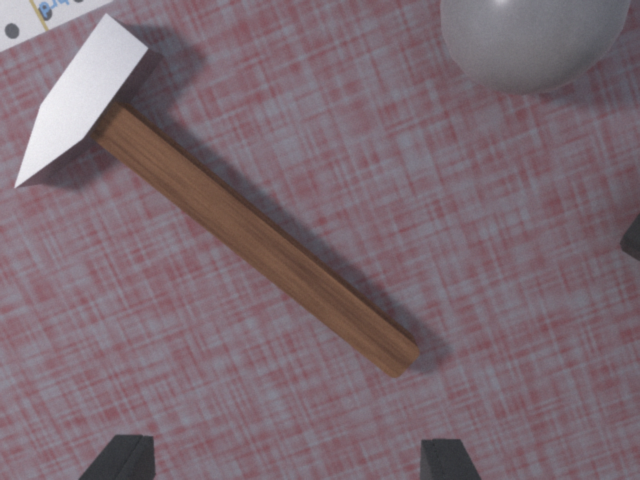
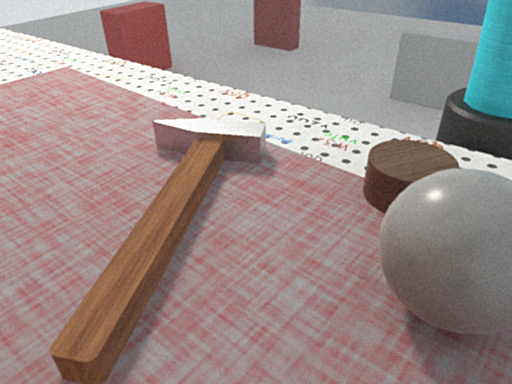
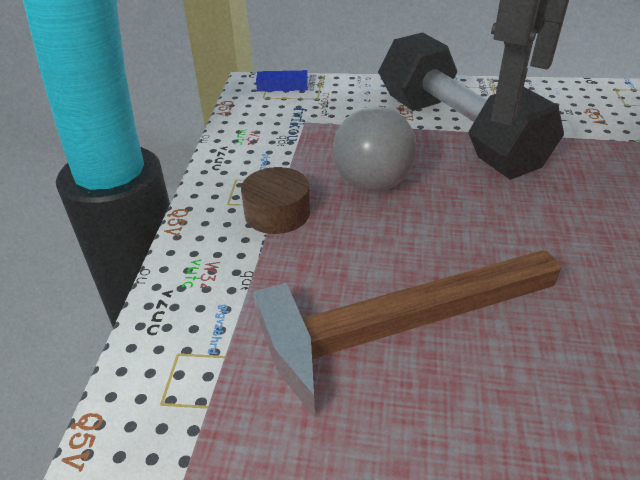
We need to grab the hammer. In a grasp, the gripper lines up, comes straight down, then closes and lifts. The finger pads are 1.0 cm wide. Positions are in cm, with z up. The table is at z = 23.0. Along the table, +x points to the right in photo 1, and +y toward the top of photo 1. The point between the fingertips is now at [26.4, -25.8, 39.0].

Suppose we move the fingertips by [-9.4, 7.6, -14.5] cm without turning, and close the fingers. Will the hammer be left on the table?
Yes.
